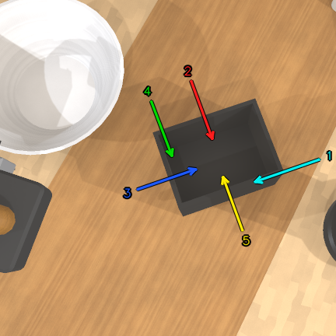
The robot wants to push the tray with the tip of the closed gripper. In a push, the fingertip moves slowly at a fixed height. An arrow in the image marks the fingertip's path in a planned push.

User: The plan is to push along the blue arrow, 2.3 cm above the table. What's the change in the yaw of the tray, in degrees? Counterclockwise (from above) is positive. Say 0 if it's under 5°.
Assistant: 0
